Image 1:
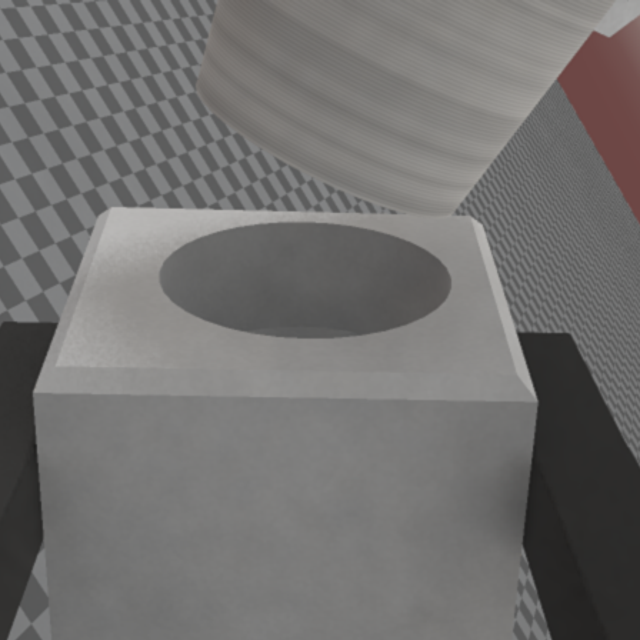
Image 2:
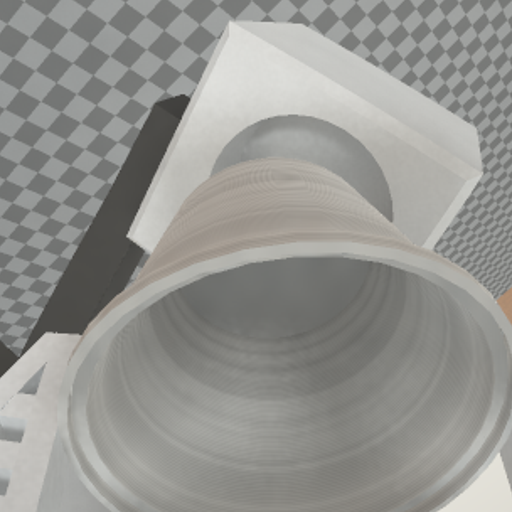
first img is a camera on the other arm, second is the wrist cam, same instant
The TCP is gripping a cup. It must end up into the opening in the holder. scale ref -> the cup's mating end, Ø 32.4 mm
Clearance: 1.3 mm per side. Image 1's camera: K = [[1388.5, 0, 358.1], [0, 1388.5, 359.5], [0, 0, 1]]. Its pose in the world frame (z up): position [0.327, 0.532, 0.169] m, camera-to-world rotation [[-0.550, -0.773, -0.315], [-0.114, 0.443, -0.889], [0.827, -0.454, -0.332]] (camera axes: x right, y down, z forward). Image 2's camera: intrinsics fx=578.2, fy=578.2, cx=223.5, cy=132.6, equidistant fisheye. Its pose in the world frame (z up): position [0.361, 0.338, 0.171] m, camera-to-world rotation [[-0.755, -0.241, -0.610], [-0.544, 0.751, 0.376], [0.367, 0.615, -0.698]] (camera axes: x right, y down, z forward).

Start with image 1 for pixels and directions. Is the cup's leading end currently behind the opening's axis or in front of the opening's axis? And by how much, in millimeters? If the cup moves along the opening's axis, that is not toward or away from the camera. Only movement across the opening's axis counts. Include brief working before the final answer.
Image 1: leading end at (327, 146), opening at (306, 274)
Image 2: leading end at (272, 256), opening at (295, 211)
Let g be the gap along the axis, d the offset away from image 1's camera, and s the offset to the right in image 1
s ≈ 2.1 mm
In image 1 it looks 14.6 mm out along the axis: 0.92 g + 0.4 d = 14.6
In image 2 it looks 7.3 mm out along the axis: 0.4 g - 0.9 d - 0.18 s = 7.3
Solving: g = 16.4 mm, d = -1.2 mm
=> in front, 1.2 mm

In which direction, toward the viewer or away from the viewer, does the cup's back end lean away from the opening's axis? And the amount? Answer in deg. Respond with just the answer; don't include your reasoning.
away, 4°
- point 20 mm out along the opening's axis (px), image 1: (309, 112)
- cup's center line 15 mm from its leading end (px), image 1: (386, 25)
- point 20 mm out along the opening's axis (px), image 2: (256, 251)
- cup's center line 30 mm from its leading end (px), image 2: (290, 392)
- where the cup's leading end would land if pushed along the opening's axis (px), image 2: (302, 223)
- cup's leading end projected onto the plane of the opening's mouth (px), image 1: (323, 279)
